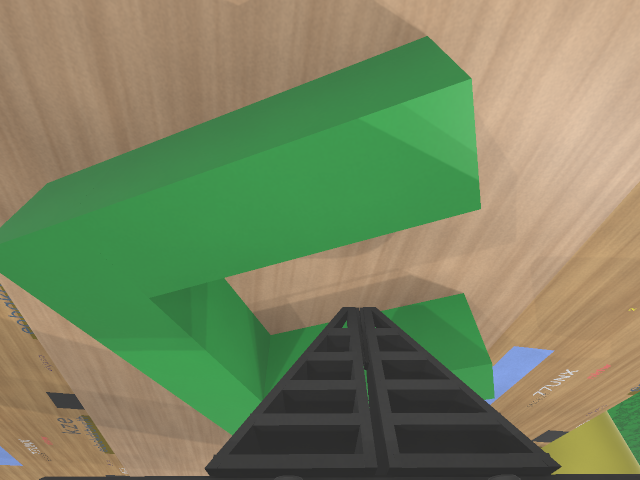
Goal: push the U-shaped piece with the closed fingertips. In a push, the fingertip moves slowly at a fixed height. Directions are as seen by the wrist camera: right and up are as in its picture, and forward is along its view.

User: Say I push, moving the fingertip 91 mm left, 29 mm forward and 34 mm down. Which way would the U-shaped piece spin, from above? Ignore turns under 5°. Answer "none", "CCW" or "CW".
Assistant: none

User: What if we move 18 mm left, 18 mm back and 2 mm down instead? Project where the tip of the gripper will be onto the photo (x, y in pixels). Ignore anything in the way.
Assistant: (295, 333)
